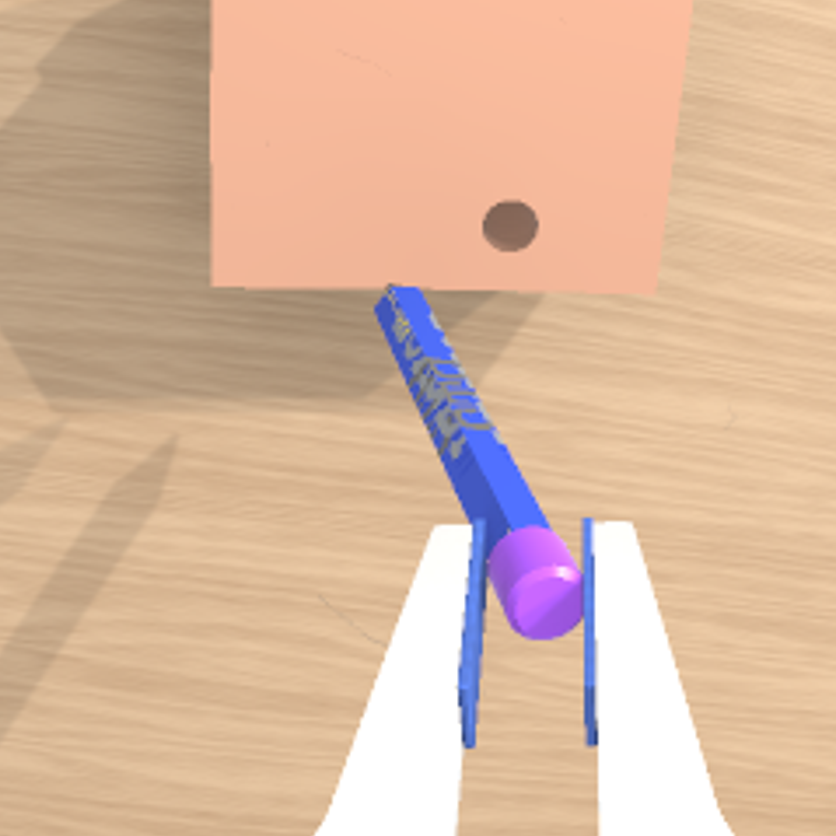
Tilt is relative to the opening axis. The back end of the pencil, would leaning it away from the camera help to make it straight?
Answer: Yes
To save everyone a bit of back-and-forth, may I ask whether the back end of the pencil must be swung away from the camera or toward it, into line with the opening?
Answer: Away
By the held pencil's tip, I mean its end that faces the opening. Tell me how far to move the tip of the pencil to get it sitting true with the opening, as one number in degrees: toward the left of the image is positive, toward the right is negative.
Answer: -8°
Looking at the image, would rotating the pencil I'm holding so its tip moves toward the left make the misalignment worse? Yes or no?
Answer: Yes
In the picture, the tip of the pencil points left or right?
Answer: left
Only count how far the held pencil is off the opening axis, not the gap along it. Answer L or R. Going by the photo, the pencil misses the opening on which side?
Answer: L
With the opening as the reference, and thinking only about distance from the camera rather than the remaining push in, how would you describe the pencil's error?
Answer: Further from the camera than the target
